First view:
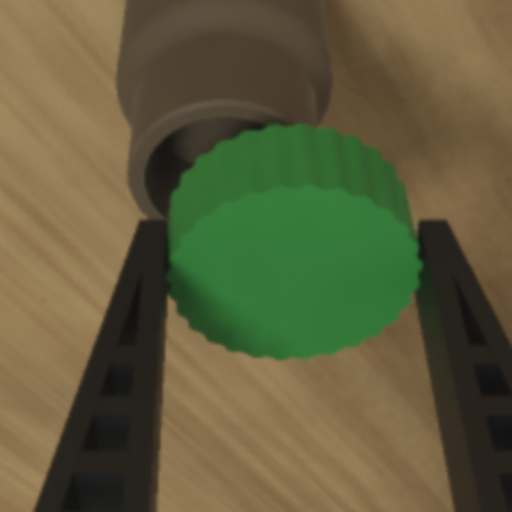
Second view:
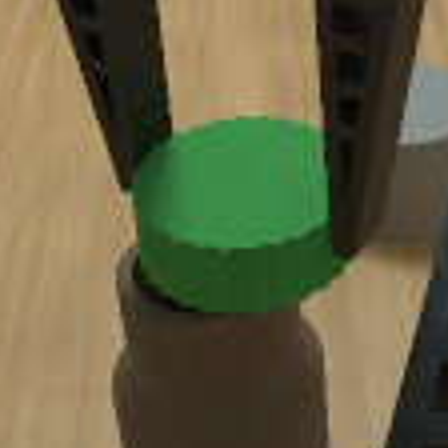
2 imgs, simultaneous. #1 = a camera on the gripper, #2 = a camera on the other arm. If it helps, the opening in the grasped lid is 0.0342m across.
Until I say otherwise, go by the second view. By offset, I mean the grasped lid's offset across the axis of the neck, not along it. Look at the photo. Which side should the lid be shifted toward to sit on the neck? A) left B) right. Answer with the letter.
A
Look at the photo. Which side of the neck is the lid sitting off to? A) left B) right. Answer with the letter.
B
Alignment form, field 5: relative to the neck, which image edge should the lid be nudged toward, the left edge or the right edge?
Left edge
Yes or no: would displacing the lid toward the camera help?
No
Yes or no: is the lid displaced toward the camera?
Yes
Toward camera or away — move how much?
6.3 mm away from the camera.
